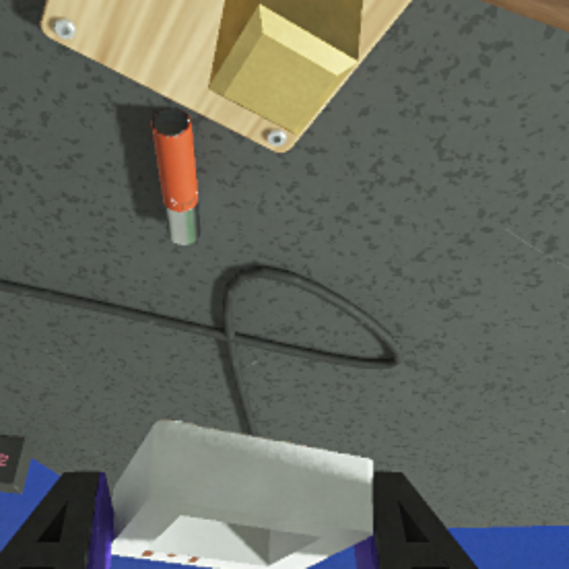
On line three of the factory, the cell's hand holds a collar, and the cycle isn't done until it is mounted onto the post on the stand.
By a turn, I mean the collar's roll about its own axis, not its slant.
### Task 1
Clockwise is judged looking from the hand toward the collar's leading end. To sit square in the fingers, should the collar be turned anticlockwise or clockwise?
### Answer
Anticlockwise
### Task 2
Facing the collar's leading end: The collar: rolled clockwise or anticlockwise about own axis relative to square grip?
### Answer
Anticlockwise
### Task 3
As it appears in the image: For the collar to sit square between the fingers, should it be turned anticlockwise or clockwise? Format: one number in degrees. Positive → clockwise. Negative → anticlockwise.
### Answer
-19
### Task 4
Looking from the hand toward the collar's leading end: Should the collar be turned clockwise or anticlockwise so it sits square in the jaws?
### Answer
Anticlockwise
